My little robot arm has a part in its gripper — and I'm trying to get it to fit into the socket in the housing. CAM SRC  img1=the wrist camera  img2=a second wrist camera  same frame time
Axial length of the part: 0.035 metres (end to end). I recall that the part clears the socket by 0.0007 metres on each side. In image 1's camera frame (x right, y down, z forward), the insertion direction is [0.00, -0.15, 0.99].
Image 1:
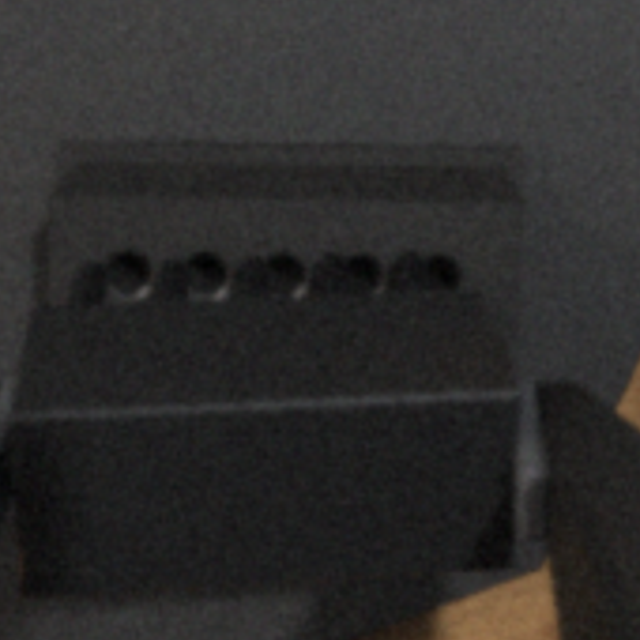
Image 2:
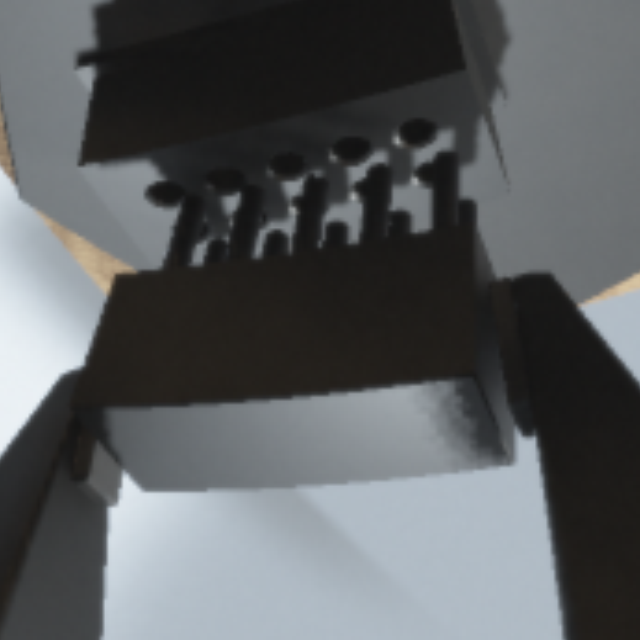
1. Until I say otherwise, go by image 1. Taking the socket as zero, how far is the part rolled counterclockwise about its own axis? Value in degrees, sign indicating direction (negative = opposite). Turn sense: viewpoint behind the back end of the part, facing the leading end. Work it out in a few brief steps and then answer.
Across its leading end, its midline runs from (78, 312) to (423, 298)
Matched to the socket, that would run from (78, 310) to (423, 300)
So it's rolled about 1° counterclockwise
=> +1
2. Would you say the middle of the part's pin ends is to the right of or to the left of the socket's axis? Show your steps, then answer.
Leading end at (252, 305), socket at (283, 314)
Gap along the axis ≈ 2.7 mm
Pushed straight in, it lands at (254, 297)
Its miss has a component of 31.1 px left
Scale that way ≈ 9.67 px/mm
Offset = 31.1 / 9.67 = 3.2 mm
=> Left
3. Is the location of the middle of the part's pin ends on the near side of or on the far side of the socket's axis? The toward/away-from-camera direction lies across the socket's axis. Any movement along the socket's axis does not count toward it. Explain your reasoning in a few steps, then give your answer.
Image 1: leading end at (252, 305), socket at (283, 314)
Image 2: leading end at (327, 206), socket at (298, 187)
Let g be the gap along the axis, d the offset away from image 1's camera, and s the offset to the right in image 1
s ≈ -3.2 mm
In image 1 it looks -0.4 mm out along the axis: 0.31 g + 0.95 d + 0.03 s = -0.4
In image 2 it looks 2.6 mm out along the axis: 0.77 g - 0.63 d + 0.1 s = 2.6
Solving: g = 2.8 mm, d = -1.2 mm
=> Near side
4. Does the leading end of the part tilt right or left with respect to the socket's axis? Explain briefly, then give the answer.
Leading end at (252, 305)
30 mm back along its center line: (267, 465)
If it were straight, that would be at (228, 417)
The difference has a component of 47.1 px right
At about 11.92 px/mm, that's 47.1 / 11.92 = 4.0 mm
Its back end leans asin(4.0 / 30) = 8° that way, so its leading end points left
=> Left
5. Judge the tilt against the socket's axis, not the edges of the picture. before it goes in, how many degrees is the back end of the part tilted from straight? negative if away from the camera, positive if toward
-7°
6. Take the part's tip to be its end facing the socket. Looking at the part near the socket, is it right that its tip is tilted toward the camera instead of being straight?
Yes
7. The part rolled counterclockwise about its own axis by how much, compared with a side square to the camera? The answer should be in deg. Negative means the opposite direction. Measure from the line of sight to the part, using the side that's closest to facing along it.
-4
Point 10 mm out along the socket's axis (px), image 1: (278, 346)
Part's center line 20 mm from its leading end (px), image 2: (306, 334)
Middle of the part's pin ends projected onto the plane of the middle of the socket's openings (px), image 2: (326, 189)
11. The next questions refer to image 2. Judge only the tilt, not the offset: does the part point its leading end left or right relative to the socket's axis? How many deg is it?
9° right
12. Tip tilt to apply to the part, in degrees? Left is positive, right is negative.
+9°
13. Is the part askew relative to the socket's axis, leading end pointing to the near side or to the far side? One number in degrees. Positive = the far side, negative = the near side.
+6
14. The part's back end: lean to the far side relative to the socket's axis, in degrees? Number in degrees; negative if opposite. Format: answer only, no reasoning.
-6
